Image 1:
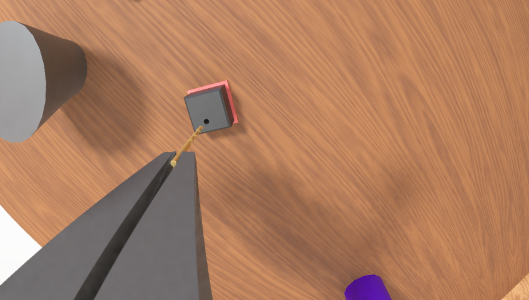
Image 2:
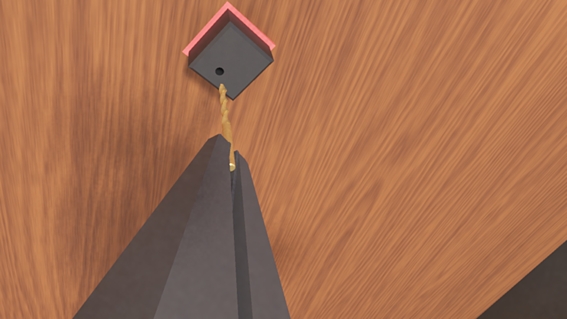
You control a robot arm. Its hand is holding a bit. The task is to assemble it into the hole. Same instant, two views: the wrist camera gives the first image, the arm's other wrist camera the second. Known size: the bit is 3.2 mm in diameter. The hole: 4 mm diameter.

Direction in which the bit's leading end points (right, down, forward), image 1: [0.03, -0.38, 0.92]
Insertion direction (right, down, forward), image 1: [0.03, -0.38, 0.92]
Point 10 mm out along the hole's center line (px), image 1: (202, 126)
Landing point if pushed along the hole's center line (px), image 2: (221, 71)
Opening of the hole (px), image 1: (206, 121)
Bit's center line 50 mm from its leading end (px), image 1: (176, 160)
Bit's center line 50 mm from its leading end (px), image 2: (229, 160)
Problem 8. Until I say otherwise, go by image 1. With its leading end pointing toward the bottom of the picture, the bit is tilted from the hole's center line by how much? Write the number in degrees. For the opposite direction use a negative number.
0.0
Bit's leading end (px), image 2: (222, 86)
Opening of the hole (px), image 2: (219, 71)
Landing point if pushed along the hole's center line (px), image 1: (206, 120)
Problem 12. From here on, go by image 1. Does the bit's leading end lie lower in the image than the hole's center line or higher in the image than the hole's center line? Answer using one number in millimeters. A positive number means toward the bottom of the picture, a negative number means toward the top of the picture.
-1
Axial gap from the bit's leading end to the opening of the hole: 14 mm
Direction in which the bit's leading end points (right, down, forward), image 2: [-0.16, -0.62, 0.76]
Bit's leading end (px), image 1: (201, 127)
